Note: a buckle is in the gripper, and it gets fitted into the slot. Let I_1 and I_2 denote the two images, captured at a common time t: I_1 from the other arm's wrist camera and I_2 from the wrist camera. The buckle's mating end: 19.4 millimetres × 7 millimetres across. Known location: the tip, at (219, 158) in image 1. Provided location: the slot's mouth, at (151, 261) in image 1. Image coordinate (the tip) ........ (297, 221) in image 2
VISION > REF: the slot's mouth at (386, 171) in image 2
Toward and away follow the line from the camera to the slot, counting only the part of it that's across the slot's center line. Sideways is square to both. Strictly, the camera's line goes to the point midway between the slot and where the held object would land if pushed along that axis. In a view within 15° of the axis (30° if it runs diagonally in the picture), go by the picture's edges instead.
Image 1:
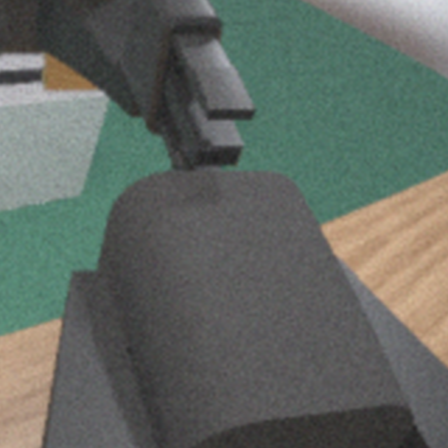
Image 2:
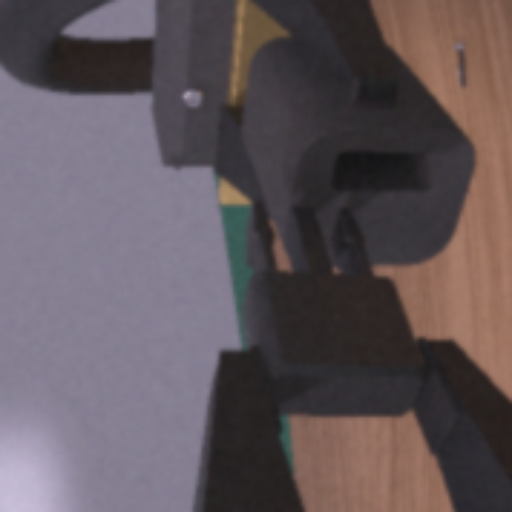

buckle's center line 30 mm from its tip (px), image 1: (168, 45)
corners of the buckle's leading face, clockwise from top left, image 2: (252, 201), (350, 208), (340, 240), (245, 235)
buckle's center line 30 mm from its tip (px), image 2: (331, 345)
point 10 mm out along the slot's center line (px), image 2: (406, 204)
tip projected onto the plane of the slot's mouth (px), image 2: (293, 209)
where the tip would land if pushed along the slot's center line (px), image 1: (227, 174)
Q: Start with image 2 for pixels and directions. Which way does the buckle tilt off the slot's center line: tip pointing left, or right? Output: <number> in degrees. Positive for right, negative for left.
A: 3
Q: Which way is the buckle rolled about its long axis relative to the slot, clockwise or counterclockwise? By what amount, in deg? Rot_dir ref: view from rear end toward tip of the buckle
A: clockwise, 2°
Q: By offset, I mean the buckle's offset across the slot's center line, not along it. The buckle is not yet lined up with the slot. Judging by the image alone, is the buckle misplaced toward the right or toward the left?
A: Toward the left
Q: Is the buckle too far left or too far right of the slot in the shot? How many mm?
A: Left, 17.9 mm
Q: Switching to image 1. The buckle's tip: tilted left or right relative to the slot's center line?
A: left
